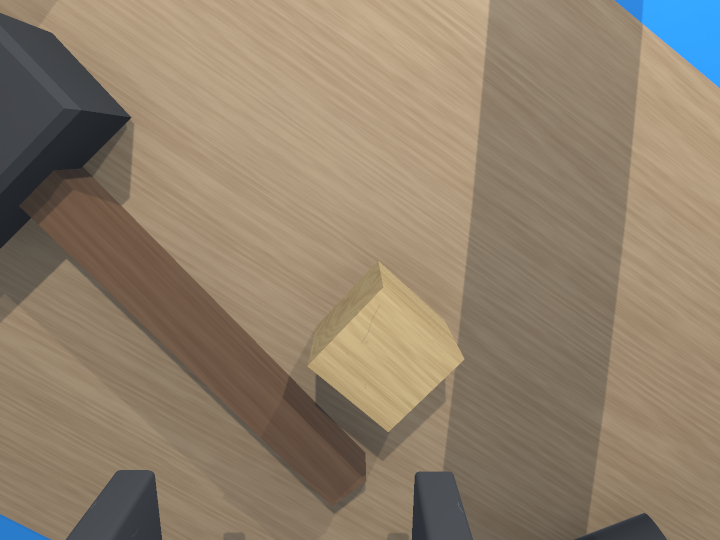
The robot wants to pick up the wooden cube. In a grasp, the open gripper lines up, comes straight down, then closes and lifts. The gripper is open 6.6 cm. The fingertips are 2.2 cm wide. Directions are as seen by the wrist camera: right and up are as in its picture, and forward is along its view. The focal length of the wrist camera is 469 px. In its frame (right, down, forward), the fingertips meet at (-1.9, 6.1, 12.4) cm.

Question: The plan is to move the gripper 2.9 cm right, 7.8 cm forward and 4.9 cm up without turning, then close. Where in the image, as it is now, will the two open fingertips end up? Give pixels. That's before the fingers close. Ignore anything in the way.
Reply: (306, 299) and (460, 300)

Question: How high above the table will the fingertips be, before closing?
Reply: 2.5 cm

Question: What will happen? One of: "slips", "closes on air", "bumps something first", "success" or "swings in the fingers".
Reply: slips

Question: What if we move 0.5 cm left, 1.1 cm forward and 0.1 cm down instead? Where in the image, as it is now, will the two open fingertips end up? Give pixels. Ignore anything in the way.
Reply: (160, 487) and (391, 488)

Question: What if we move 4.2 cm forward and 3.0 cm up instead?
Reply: (211, 358) and (399, 359)

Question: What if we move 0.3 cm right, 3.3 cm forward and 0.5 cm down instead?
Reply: (213, 470) and (411, 470)

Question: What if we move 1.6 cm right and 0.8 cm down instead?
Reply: (222, 533) and (472, 533)
